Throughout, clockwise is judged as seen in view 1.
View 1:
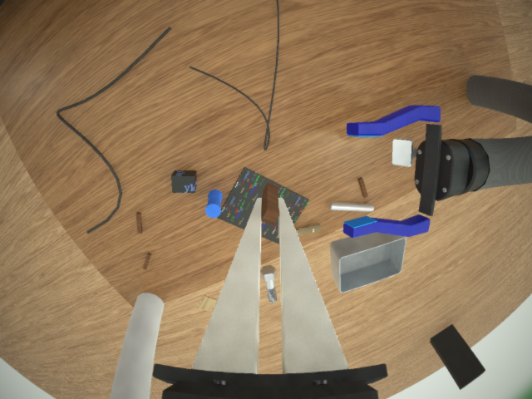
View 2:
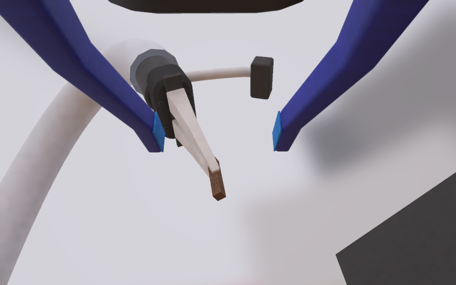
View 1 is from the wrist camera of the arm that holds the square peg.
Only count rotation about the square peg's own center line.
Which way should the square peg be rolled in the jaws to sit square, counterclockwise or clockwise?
counterclockwise
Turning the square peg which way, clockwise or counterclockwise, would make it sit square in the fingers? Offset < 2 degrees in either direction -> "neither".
counterclockwise
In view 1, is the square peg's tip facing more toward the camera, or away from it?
away
